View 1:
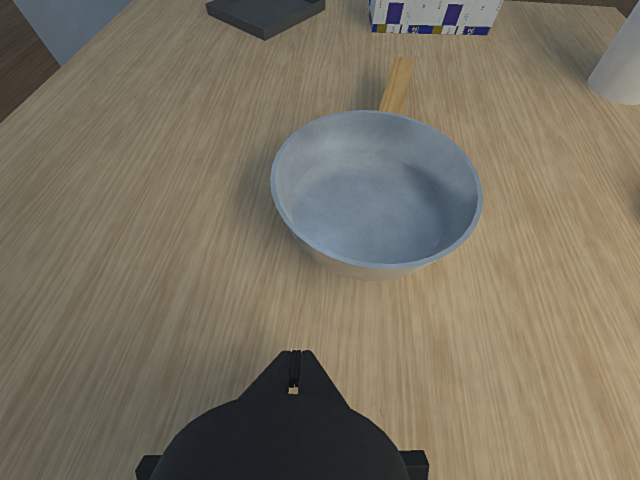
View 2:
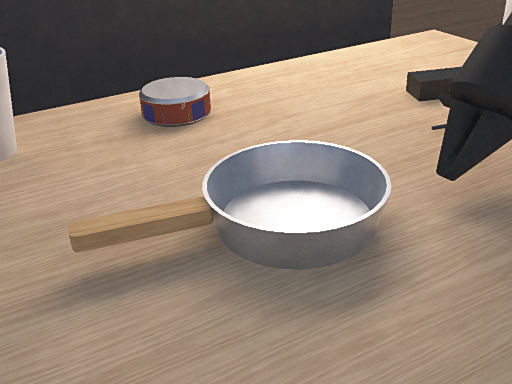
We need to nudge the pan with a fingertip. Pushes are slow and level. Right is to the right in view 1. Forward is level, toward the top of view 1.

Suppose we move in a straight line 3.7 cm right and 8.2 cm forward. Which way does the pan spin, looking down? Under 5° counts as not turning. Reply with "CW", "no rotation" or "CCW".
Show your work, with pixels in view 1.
The push goes from (296, 354) to (353, 232).
In view 1, it goes mostly up.
The center of mass is at (370, 191). Projected to the push's height, it's at (373, 182).
The push's line passes through the center of mass.
Pushing up, through the center of mass, slides it with almost no turn.
Answer: no rotation
